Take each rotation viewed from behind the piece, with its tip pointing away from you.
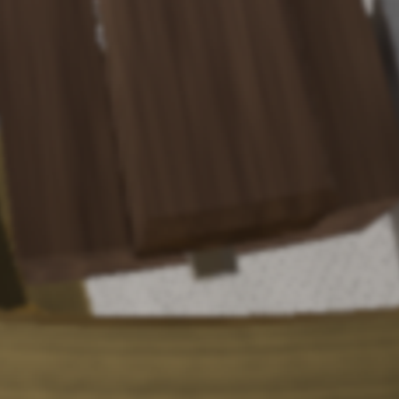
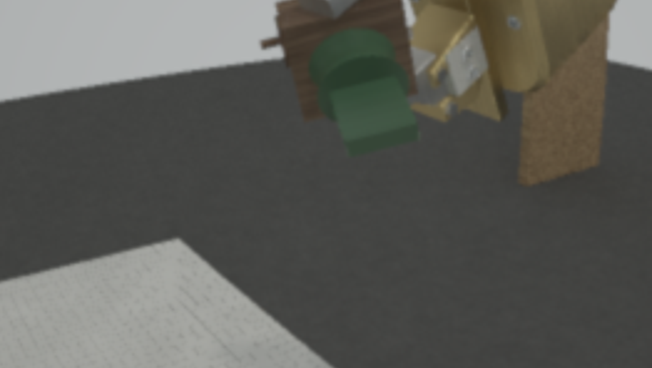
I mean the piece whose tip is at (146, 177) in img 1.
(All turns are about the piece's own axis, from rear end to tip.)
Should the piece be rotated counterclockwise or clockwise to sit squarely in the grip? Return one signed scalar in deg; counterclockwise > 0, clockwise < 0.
-9.7

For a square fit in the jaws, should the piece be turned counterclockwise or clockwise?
Clockwise

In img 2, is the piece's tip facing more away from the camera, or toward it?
Toward
